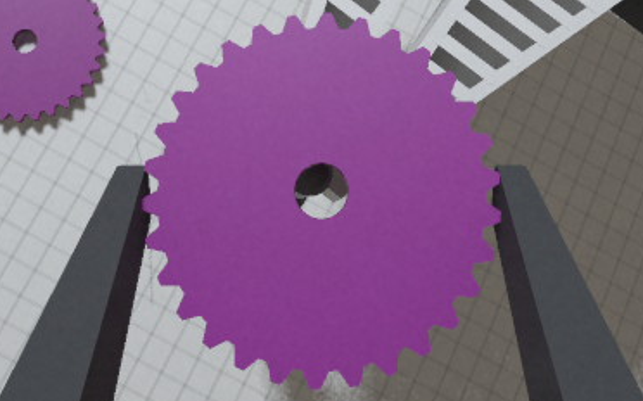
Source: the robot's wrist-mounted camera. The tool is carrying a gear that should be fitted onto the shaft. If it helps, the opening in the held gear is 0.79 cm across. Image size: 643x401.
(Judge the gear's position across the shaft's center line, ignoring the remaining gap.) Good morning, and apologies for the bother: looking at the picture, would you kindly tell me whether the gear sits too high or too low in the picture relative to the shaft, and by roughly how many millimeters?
Too low, by 3.1 mm
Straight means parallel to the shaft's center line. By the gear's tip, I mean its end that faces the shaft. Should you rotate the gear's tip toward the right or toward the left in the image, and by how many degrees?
Toward the left, 7°
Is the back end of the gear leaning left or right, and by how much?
Left, 7°
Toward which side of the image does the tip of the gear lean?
Right
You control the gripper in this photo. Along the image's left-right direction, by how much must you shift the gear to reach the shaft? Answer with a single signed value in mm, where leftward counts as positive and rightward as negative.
+0.9 mm
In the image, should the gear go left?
Yes
